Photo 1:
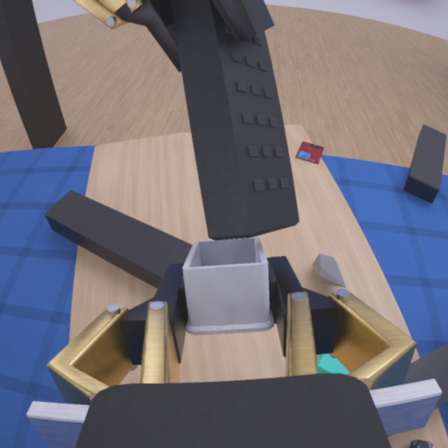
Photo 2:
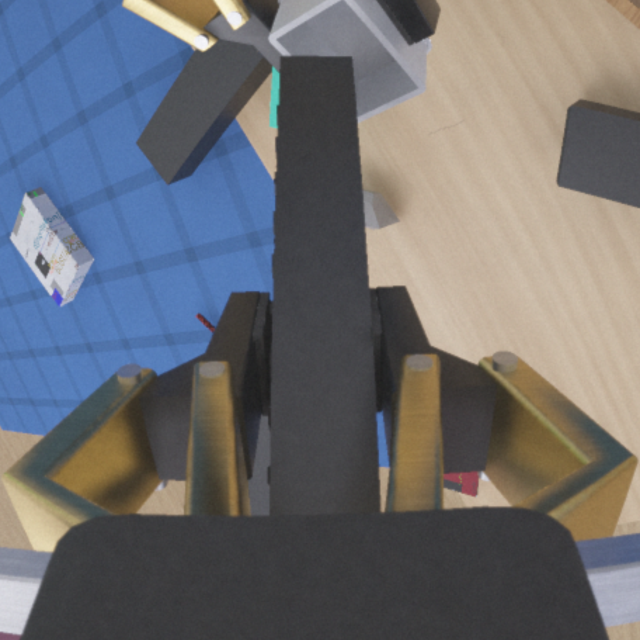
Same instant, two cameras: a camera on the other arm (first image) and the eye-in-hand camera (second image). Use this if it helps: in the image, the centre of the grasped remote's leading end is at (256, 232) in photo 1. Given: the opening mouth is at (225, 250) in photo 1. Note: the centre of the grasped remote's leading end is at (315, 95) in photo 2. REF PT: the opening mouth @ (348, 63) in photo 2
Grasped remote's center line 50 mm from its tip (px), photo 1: (235, 105)
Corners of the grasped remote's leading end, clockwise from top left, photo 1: (214, 240), (261, 228), (295, 225), (250, 237)
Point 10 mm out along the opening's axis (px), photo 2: (345, 84)
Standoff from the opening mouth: 6.1 mm
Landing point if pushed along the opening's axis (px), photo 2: (318, 82)
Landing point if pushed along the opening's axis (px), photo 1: (257, 248)
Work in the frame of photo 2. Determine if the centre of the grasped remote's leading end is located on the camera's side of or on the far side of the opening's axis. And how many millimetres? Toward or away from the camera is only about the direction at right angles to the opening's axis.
Far side, 9.6 mm
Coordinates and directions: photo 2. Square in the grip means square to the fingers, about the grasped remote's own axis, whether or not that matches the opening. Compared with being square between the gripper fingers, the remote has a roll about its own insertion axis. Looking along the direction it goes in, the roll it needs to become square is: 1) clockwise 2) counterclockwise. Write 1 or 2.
2
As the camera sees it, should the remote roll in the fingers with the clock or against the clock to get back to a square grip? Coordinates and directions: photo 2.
against the clock
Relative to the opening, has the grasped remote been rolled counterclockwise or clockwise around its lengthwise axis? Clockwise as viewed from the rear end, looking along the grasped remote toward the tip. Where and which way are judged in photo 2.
Clockwise
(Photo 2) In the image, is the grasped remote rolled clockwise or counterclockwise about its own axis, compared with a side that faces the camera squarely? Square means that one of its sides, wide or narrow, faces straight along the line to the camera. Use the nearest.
Clockwise
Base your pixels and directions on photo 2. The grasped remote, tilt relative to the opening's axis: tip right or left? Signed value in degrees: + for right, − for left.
-9
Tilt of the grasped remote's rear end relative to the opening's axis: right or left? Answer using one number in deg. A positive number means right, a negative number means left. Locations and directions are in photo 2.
9
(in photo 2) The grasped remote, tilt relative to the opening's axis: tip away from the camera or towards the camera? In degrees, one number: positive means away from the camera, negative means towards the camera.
-1
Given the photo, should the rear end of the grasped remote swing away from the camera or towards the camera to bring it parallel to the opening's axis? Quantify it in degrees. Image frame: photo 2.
Towards, 1°
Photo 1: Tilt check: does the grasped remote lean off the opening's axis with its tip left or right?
Right
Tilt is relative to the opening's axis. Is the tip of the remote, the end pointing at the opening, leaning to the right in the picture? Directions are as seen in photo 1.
Yes
